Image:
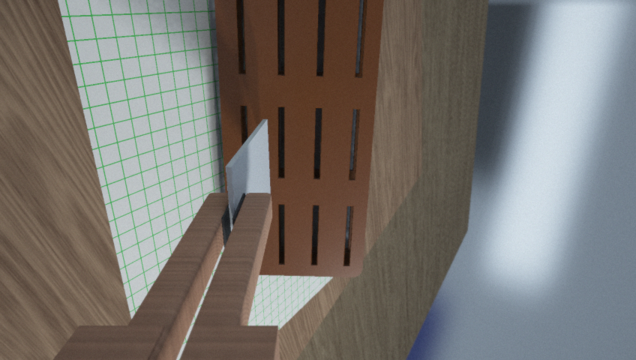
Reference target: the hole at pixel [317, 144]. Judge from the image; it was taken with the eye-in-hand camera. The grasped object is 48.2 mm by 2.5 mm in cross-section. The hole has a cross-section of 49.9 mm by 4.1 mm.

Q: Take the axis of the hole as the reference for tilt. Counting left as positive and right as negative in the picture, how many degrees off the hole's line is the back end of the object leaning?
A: 3°
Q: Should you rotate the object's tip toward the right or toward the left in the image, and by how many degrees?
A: Toward the left, 3°
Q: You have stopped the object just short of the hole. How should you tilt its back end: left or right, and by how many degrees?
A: Right, 3°
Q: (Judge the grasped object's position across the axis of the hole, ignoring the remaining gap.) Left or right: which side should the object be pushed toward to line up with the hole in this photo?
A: right
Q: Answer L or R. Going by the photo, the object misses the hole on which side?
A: L
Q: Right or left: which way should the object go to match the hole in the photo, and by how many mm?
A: Right, 31 mm
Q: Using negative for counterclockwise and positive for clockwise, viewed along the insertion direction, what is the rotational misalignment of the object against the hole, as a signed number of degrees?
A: -2°
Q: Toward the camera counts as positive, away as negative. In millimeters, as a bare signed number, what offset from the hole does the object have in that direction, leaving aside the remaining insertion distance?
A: -7
